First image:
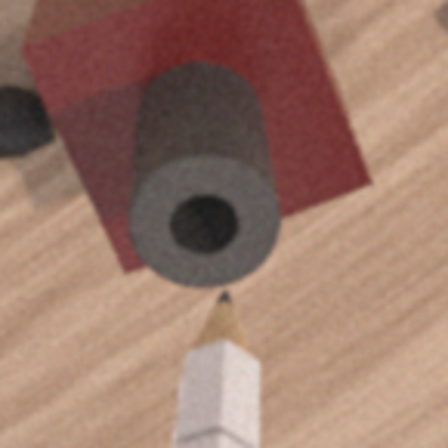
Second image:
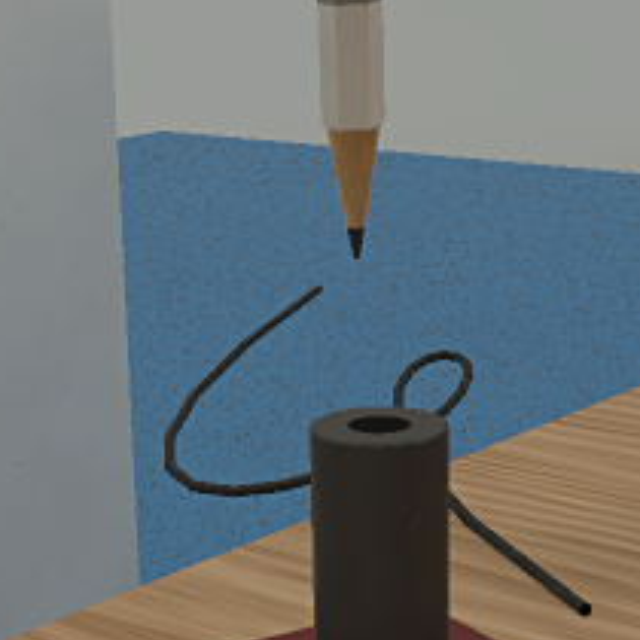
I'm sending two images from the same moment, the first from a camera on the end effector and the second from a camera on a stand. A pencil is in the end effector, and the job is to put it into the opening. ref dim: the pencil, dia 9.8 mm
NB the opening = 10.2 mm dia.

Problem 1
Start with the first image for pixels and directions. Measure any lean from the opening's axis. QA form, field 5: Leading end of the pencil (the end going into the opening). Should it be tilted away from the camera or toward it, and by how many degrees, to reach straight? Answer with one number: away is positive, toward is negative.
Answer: -2°

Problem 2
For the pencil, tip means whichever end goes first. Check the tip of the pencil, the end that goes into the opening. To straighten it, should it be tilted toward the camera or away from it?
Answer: Toward the camera

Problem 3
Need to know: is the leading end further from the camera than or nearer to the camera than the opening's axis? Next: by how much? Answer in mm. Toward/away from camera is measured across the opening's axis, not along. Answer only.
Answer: 3 mm nearer

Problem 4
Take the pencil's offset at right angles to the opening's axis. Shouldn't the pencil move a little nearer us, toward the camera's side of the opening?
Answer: No

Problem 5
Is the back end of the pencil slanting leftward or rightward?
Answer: It slants leftward.

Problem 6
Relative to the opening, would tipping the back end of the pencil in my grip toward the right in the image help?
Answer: Yes

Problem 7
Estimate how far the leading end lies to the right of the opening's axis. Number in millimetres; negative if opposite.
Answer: 2
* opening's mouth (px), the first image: [204, 224]
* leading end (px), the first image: [225, 293]
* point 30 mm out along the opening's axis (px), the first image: [209, 324]
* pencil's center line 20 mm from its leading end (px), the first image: [219, 369]
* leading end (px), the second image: [356, 258]
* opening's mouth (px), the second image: [379, 424]
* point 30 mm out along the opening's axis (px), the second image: [377, 239]
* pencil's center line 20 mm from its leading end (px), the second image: [353, 132]
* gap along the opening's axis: 27 mm
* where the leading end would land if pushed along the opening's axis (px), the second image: [359, 422]
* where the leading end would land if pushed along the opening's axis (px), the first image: [218, 207]

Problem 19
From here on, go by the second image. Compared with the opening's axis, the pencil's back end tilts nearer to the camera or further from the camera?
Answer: nearer

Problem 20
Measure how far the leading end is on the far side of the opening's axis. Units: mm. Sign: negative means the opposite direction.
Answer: 1

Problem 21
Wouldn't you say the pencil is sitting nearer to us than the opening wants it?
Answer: No
